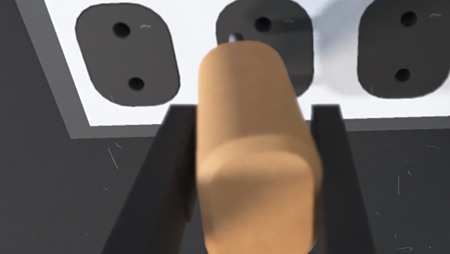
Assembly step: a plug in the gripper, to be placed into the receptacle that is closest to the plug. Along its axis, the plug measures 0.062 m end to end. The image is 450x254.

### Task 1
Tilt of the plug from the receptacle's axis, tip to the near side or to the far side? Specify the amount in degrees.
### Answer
far side, 6 degrees
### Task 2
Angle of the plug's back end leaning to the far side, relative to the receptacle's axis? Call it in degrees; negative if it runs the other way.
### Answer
-6
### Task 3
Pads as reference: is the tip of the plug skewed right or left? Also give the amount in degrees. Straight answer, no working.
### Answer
left, 10 degrees
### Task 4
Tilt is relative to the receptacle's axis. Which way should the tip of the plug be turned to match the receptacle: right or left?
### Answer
Right
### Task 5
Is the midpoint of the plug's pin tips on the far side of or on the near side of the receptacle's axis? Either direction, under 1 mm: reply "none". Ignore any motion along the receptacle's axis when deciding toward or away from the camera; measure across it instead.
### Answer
far side
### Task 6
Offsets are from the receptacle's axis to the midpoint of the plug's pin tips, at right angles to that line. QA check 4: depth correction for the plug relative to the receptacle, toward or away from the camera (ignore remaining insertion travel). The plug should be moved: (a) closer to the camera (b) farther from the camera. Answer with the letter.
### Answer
a
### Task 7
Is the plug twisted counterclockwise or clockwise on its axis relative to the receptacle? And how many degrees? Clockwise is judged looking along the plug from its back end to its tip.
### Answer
clockwise, 3 degrees
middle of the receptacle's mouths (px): (266, 53)
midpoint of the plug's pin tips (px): (238, 69)
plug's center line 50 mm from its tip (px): (256, 175)
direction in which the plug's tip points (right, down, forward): [-0.17, -0.49, 0.85]
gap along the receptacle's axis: 7.2 mm
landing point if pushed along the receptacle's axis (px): (240, 57)
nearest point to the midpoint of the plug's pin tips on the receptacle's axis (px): (264, 65)
